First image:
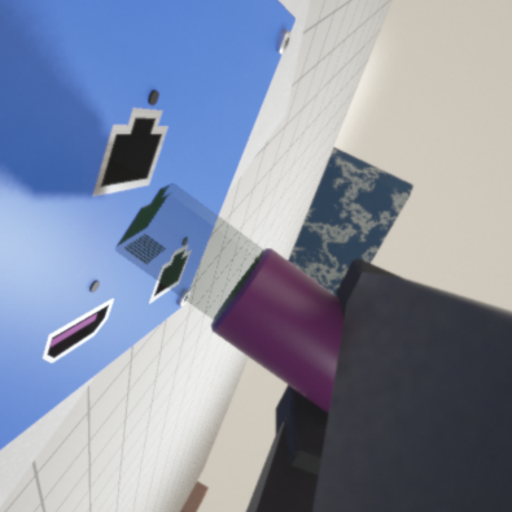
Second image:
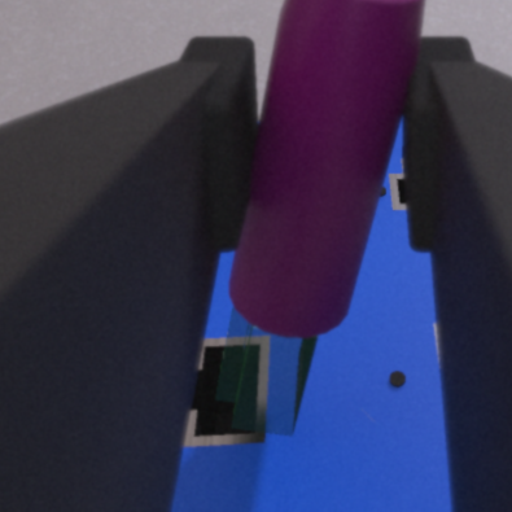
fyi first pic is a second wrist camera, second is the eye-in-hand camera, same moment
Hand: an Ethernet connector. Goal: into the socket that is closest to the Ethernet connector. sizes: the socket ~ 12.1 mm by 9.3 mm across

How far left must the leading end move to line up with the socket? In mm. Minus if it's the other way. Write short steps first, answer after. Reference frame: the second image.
Leading end at [266, 390], socket at [228, 388]
Gap along the axis ≈ 6.3 mm
Pushed straight in, it lands at [270, 421]
Its miss has a component of 36.5 px right
Scale that way ≈ 8.57 px/mm
Offset = 36.5 / 8.57 = 4.3 mm
Answer: 4.3
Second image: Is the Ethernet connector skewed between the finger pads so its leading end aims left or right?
left
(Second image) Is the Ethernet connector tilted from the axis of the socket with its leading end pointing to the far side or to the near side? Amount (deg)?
near side, 6 degrees
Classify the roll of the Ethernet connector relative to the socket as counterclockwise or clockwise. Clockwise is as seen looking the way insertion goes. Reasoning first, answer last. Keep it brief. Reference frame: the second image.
Across its leading end, its midline runs from [227, 384] to [304, 395]
Matched to the socket, that would run from [227, 386] to [305, 393]
So it's rolled about 3° clockwise
Answer: clockwise
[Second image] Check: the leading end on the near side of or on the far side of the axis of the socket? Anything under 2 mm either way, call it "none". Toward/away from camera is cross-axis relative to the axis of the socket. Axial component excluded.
near side
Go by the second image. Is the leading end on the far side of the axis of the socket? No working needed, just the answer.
no
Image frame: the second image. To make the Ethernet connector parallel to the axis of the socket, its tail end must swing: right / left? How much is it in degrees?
left, 14 degrees
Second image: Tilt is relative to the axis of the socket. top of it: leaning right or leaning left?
right
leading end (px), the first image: [144, 218]
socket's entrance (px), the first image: [133, 158]
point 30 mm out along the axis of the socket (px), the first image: [331, 258]
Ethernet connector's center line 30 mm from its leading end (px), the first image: [327, 350]
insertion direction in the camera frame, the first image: [-0.89, -0.45, 0.09]
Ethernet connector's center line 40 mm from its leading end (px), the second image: [336, 86]
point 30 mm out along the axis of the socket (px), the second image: [200, 213]
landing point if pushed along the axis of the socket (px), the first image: [103, 197]
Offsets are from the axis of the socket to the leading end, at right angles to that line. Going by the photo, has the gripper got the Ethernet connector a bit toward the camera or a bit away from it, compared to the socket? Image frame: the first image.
A bit toward the camera, 2.7 mm.
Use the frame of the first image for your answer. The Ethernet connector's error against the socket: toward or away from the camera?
Toward
